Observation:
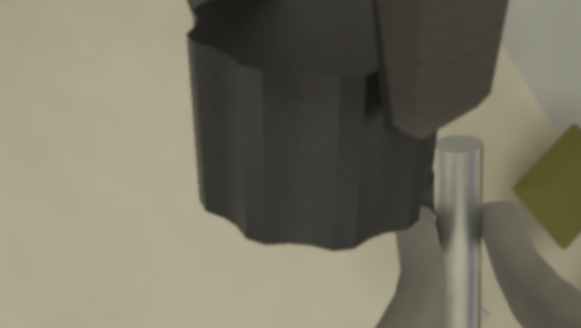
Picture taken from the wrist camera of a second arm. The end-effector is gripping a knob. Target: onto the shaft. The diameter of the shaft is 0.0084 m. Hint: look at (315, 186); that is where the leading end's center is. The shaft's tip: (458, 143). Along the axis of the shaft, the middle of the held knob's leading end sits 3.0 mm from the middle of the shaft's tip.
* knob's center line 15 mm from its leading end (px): (317, 88)
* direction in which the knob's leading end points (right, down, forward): [-0.06, 0.81, 0.58]
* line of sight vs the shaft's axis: 69 deg
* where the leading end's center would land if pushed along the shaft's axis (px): (317, 204)
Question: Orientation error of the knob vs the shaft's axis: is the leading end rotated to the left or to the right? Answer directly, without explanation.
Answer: left
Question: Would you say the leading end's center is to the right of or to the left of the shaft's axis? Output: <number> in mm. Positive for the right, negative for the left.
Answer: -23
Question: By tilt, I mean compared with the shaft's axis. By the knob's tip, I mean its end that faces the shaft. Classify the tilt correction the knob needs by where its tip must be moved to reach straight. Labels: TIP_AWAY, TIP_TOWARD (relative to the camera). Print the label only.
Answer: TIP_TOWARD
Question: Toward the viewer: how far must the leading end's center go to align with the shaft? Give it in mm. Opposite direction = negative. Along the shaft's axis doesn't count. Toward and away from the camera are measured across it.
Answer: -22
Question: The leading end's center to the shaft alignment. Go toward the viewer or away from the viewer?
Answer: away
